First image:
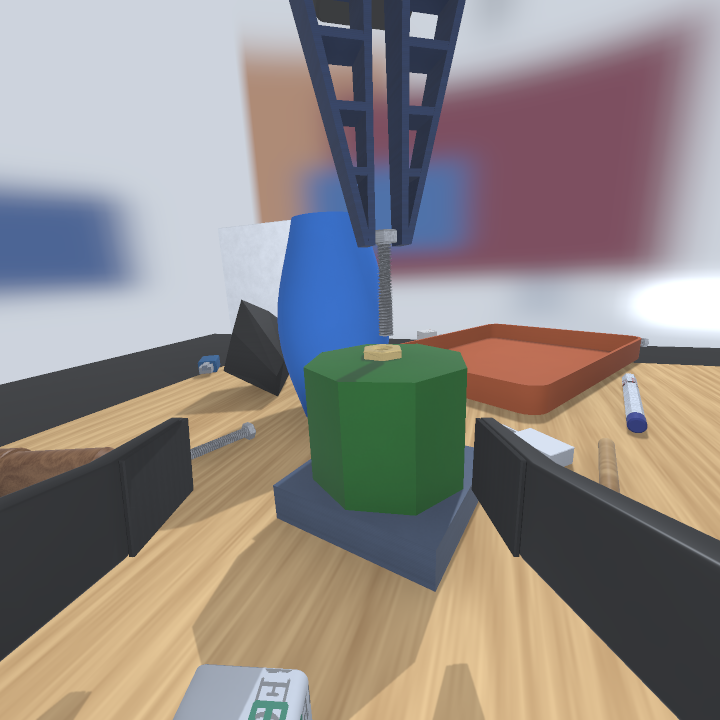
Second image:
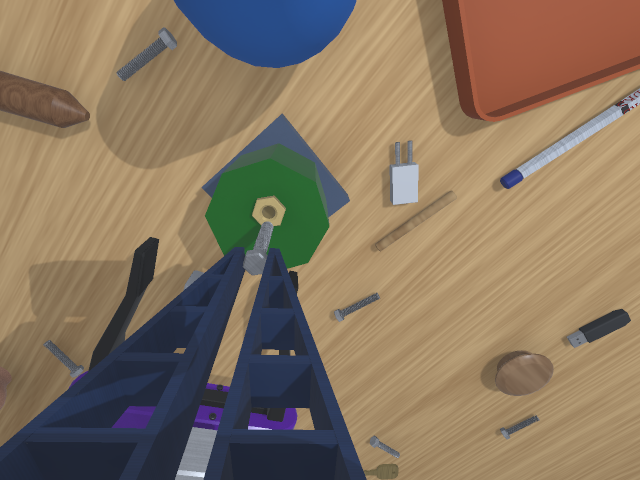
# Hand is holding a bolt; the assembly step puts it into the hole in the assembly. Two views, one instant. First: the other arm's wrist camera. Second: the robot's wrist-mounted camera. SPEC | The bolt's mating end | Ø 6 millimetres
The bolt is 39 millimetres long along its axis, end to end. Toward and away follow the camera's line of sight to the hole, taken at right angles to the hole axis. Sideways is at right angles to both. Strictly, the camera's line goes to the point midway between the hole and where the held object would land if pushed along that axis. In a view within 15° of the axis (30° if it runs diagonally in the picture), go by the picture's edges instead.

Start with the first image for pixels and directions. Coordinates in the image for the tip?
(386, 335)
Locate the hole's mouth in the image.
(382, 347)
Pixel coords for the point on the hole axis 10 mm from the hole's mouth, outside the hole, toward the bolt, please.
(381, 323)
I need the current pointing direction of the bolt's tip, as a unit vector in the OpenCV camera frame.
[0.05, 0.97, 0.24]
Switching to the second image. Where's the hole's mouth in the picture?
(268, 213)
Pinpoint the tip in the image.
(267, 226)
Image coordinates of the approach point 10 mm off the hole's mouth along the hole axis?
(266, 220)
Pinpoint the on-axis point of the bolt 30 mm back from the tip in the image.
(258, 254)
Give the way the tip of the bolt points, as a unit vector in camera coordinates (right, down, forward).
[-0.02, -0.43, 0.90]
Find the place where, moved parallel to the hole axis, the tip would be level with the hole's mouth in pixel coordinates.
(269, 222)
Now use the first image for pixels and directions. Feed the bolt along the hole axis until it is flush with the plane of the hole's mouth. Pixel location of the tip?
(386, 350)
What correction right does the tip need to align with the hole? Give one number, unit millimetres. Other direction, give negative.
-2
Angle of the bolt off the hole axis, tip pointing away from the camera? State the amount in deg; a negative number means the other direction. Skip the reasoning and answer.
0
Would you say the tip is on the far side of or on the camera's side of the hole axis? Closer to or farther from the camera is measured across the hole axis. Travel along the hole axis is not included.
camera's side
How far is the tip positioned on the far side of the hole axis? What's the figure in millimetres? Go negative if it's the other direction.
-5
